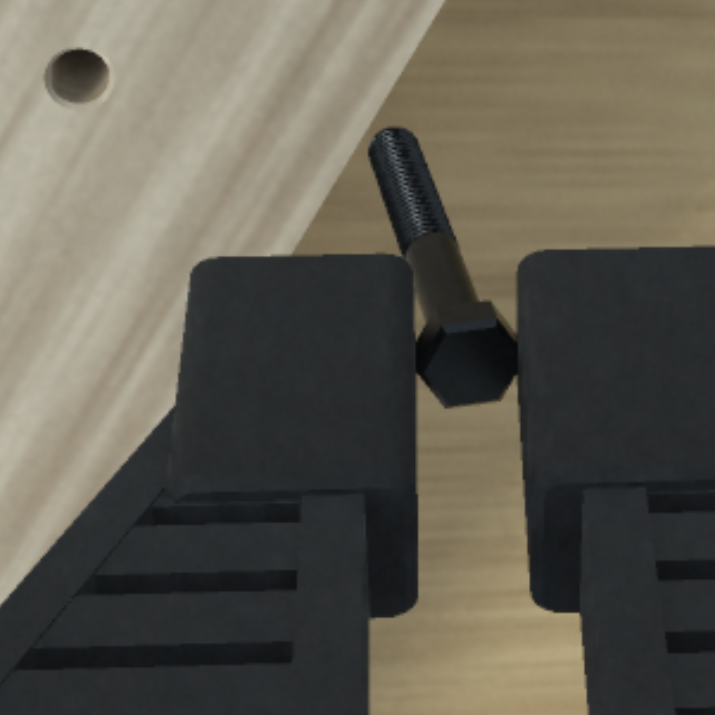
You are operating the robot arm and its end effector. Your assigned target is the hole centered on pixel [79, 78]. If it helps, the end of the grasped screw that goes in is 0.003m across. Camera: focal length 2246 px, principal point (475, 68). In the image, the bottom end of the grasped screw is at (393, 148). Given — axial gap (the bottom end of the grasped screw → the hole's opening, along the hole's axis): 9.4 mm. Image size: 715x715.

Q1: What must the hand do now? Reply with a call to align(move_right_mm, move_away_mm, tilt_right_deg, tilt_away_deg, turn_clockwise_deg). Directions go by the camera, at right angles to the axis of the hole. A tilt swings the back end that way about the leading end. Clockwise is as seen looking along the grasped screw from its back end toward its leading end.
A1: align(-17.1, -3.5, -1, -1, 0)
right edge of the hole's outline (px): (109, 73)
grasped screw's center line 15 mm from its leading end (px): (439, 277)
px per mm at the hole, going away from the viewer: 15.5
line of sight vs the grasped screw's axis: 28 deg
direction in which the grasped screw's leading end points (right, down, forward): [-0.19, -0.41, 0.89]
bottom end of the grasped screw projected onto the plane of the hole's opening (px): (372, 83)
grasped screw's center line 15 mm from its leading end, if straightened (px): (432, 273)
